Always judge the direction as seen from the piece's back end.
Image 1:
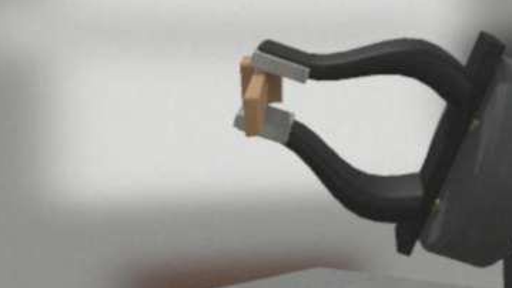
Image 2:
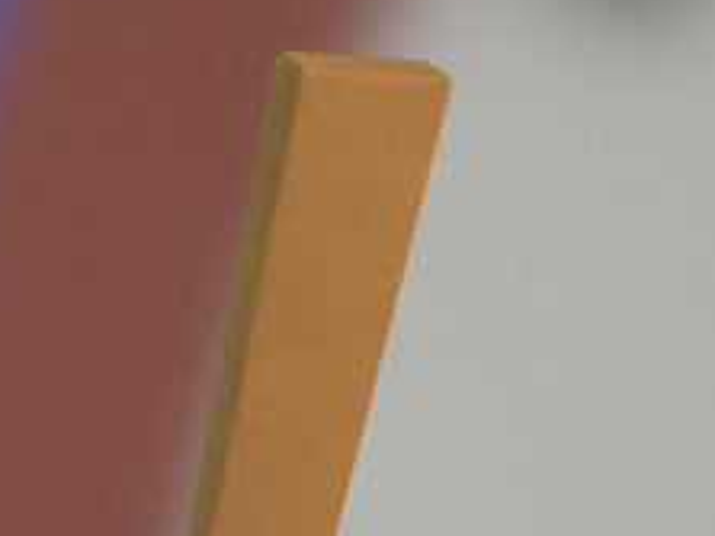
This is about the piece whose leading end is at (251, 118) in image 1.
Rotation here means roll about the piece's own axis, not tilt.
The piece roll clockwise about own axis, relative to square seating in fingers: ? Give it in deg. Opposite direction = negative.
19

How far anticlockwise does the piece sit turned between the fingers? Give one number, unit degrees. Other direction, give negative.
-19
